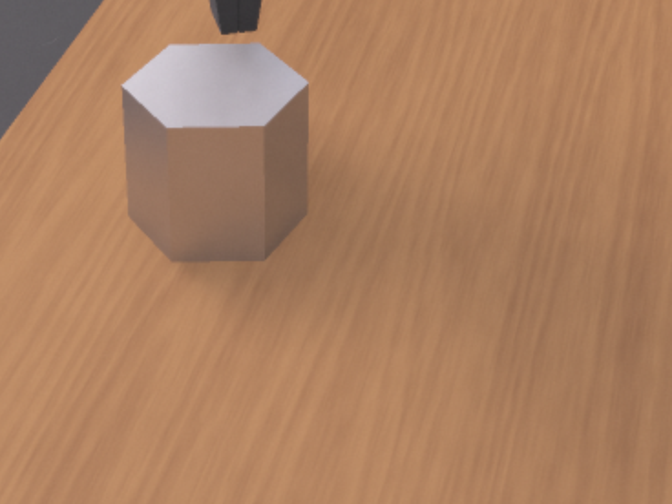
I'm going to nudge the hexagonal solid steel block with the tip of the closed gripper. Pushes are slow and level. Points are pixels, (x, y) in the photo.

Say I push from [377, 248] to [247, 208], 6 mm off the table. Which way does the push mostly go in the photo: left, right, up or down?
left

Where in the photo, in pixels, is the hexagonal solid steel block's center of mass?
[216, 150]

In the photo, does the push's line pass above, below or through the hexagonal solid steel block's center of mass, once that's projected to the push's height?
Through it

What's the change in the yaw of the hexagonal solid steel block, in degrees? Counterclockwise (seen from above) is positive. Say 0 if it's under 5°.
0
